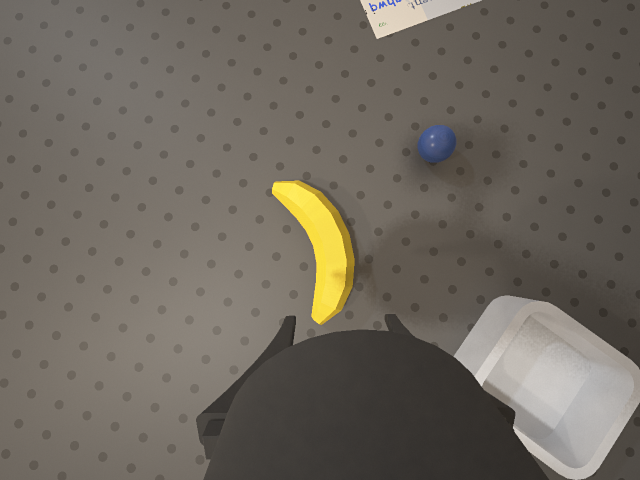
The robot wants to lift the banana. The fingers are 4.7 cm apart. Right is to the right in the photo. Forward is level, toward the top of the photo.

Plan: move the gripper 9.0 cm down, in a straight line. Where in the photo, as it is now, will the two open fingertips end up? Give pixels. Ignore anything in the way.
[305, 297] and [360, 296]

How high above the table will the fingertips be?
0.6 cm

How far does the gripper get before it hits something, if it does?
All the way

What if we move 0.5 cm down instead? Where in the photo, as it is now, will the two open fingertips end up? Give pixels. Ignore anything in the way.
[296, 317] and [382, 315]

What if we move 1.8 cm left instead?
[262, 319] and [350, 317]
